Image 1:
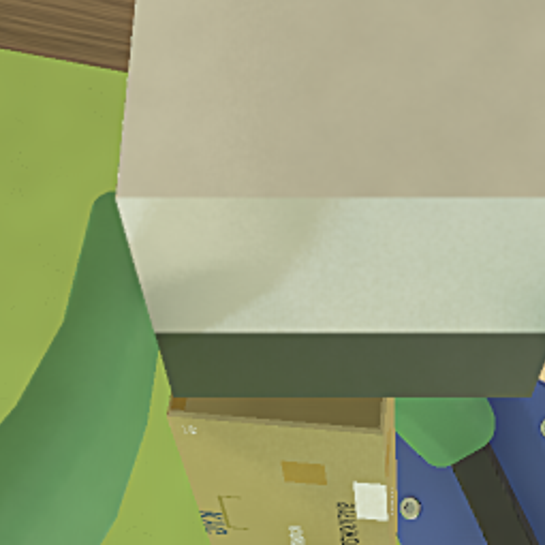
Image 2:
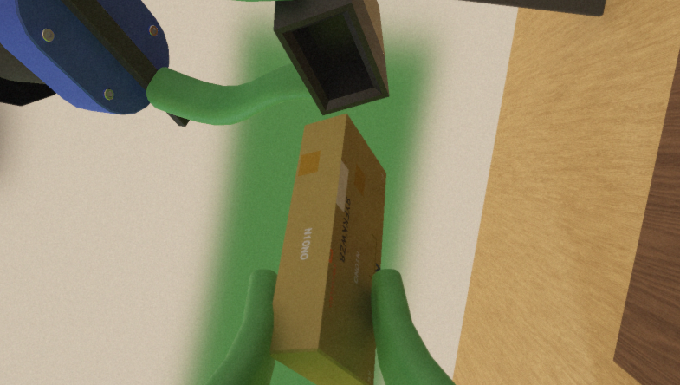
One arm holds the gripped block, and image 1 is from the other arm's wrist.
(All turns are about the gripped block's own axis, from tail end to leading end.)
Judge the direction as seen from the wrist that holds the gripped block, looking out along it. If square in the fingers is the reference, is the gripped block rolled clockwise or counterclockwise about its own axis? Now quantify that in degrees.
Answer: 29° counterclockwise
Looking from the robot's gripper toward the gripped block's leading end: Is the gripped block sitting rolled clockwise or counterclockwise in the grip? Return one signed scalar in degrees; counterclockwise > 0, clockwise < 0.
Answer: 29
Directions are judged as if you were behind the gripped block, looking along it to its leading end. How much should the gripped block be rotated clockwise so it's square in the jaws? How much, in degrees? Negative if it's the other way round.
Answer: 29
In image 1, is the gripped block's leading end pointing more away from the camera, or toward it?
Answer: Toward
